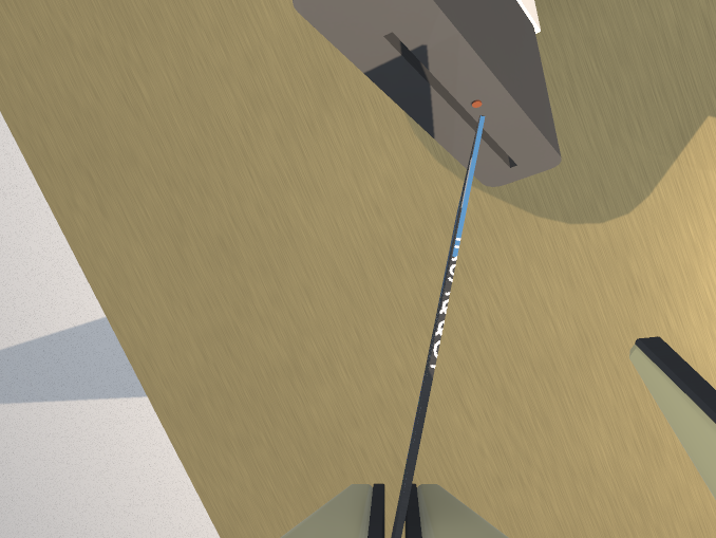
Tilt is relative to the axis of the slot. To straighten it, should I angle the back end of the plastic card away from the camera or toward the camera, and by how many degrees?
Toward the camera, 8 degrees
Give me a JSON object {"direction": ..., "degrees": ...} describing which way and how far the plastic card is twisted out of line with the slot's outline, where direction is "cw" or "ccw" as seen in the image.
{"direction": "cw", "degrees": 31}
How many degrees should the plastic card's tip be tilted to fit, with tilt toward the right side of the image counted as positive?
-18°
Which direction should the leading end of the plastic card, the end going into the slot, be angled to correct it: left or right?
left
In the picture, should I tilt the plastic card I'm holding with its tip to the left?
Yes
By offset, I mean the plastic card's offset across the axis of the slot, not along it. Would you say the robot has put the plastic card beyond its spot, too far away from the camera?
Yes
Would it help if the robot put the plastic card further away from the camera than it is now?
No
